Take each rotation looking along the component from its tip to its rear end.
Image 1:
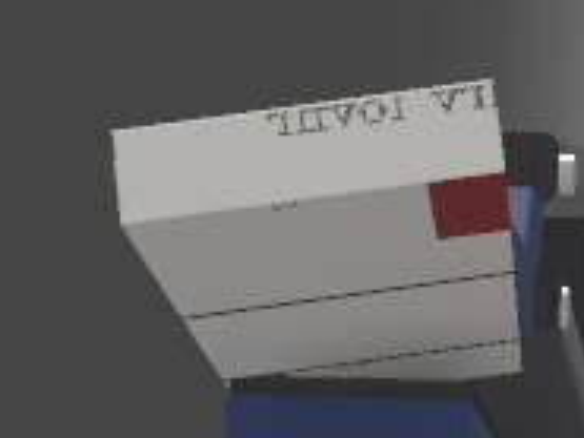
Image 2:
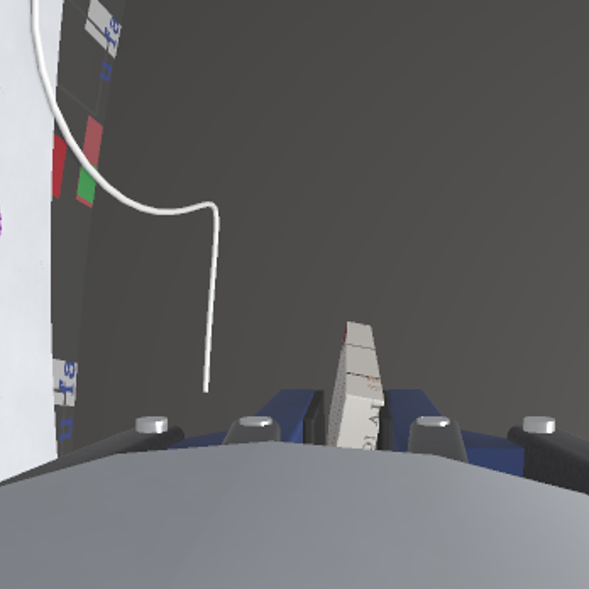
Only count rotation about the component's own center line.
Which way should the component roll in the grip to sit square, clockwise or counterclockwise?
Clockwise
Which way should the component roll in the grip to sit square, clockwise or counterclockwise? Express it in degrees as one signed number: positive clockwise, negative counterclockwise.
+11
